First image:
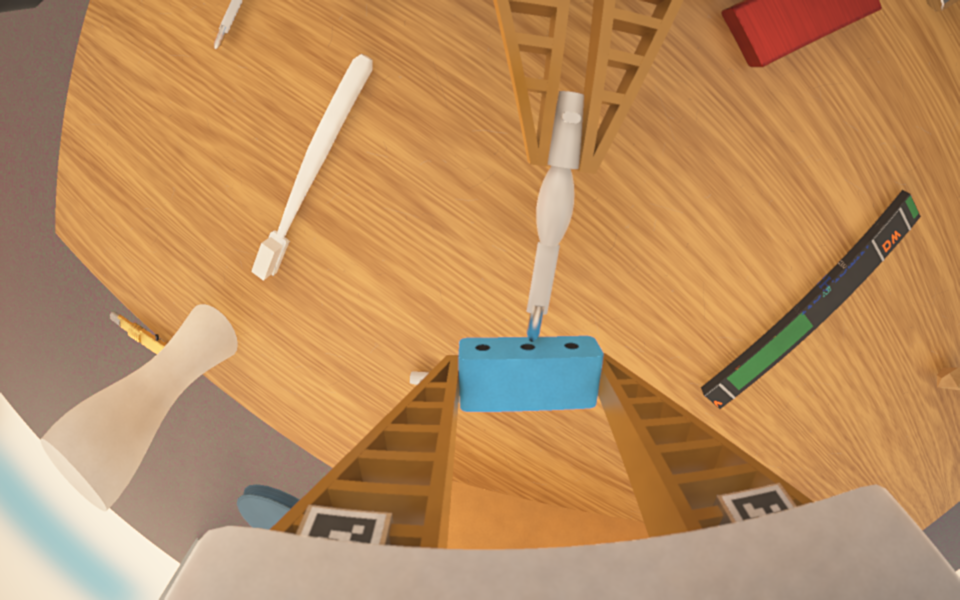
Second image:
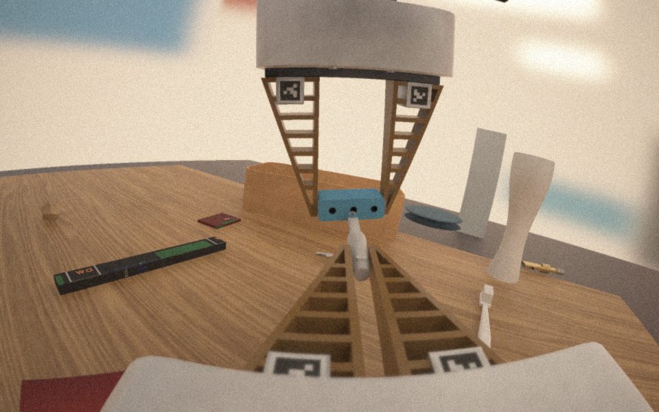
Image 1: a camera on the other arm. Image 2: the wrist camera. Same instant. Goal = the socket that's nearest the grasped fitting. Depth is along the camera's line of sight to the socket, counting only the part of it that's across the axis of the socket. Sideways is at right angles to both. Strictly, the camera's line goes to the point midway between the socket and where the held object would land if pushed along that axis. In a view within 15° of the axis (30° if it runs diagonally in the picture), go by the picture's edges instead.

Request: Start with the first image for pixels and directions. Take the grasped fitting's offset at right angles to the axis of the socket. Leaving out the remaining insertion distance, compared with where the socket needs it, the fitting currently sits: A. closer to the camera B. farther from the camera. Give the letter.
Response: B
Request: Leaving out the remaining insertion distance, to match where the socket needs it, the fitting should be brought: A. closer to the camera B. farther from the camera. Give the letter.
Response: A
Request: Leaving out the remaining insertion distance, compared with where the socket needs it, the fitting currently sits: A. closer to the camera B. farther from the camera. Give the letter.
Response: B
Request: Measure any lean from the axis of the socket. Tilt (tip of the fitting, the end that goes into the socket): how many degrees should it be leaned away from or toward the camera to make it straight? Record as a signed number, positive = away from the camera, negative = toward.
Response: -2°
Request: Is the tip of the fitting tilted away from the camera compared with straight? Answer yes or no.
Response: yes
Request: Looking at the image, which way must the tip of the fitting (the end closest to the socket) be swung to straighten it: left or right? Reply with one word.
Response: right
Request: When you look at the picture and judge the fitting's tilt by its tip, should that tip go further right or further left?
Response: The tip should go further right.
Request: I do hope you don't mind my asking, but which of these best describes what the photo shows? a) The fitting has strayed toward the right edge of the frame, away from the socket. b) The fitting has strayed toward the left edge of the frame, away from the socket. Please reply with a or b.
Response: a
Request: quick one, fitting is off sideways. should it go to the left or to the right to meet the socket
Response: to the left
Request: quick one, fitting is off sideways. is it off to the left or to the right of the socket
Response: to the right
